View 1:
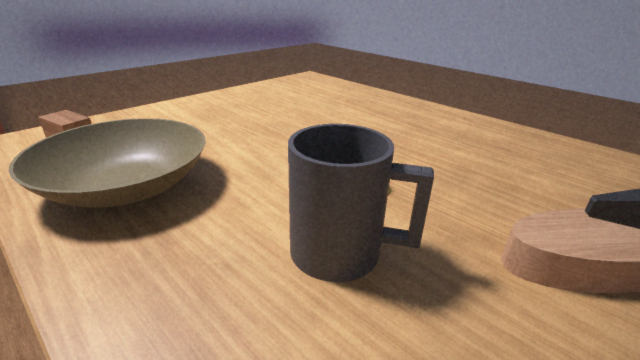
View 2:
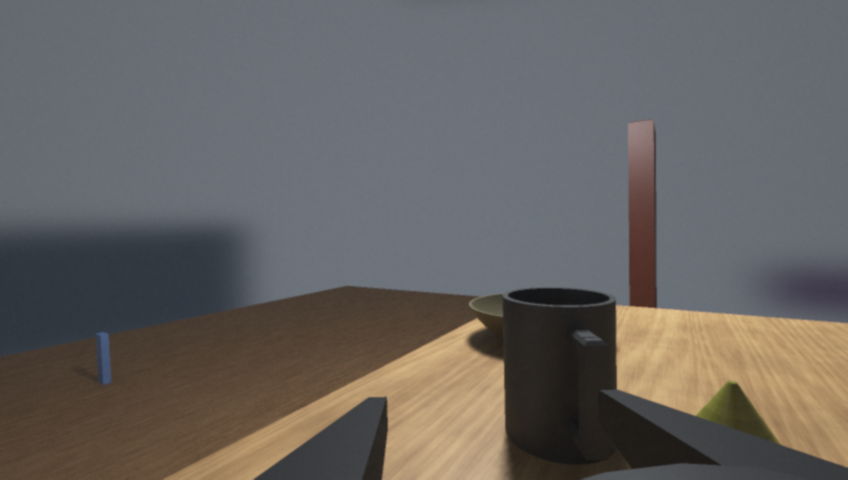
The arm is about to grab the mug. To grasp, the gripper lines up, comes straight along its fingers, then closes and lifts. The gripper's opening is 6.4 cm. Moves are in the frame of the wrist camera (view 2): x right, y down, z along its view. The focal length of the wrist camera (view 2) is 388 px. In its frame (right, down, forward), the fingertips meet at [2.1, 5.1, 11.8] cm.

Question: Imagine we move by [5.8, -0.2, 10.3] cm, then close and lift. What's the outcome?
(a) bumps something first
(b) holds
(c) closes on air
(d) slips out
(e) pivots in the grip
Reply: b
